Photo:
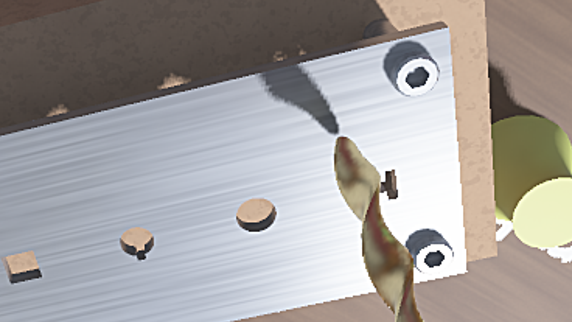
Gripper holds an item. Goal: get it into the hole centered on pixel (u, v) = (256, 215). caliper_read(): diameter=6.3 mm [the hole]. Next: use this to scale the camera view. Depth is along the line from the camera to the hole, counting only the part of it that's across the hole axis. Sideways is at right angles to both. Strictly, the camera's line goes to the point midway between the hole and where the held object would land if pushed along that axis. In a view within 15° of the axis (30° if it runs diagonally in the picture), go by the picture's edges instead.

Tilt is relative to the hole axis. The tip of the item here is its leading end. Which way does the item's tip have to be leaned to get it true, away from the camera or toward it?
Away
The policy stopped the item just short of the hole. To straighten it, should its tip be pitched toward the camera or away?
Its tip should be pitched away from the camera.
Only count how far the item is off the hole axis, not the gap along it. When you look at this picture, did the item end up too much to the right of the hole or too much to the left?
right
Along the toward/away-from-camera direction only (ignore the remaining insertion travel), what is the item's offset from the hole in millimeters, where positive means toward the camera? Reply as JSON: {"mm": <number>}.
{"mm": 7.1}
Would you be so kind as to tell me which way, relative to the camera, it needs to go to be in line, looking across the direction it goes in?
Away from the camera
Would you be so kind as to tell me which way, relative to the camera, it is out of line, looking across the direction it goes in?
Toward the camera
